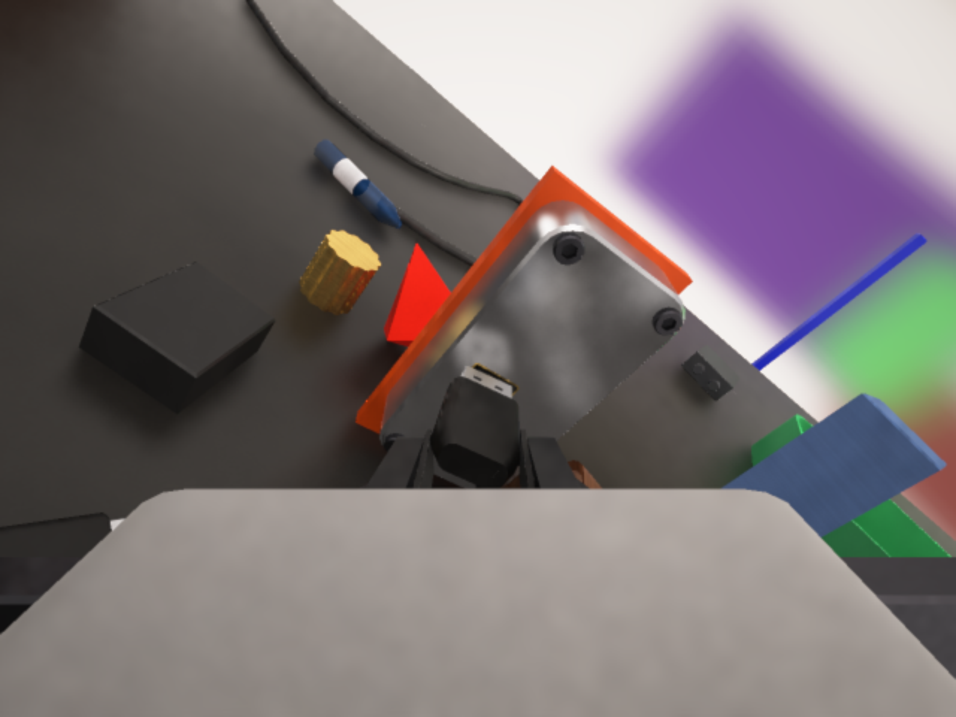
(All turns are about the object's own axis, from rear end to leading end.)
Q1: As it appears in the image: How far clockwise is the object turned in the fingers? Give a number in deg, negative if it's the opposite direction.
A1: 25
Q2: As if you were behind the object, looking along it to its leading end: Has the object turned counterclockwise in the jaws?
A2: No
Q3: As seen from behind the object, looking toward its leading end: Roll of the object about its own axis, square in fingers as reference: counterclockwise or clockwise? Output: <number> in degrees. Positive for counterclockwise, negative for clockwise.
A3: -25
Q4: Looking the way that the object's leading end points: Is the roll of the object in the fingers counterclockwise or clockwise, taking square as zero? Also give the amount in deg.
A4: Clockwise, 25 degrees
